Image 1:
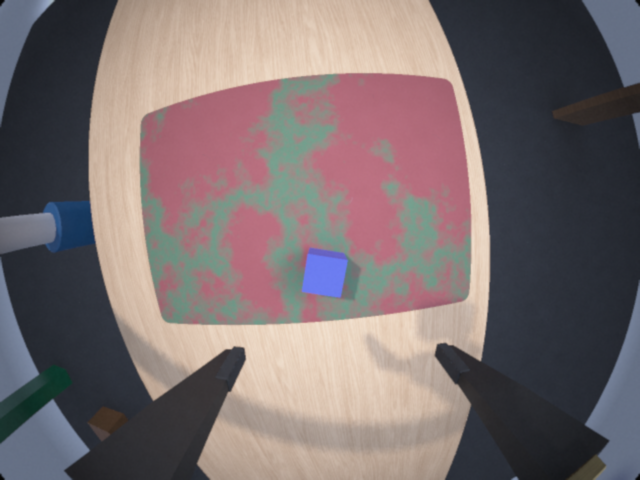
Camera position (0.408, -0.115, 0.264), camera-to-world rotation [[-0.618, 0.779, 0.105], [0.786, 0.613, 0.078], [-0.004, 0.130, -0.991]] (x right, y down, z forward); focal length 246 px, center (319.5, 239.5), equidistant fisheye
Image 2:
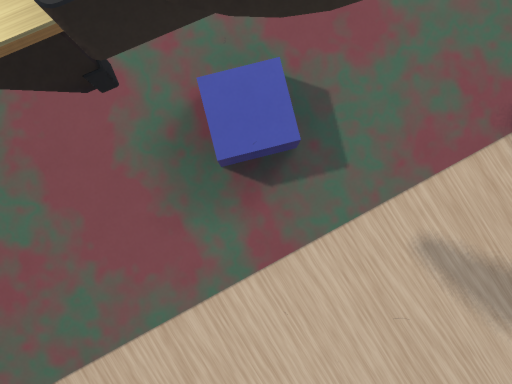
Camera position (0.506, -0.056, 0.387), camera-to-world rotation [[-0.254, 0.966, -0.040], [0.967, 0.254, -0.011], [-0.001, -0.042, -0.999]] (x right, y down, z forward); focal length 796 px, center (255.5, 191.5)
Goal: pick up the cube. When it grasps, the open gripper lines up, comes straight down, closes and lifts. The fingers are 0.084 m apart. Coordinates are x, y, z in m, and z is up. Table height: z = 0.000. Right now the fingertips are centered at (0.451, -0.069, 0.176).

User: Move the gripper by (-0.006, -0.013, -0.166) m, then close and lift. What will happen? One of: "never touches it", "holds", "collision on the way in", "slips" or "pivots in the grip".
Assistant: holds
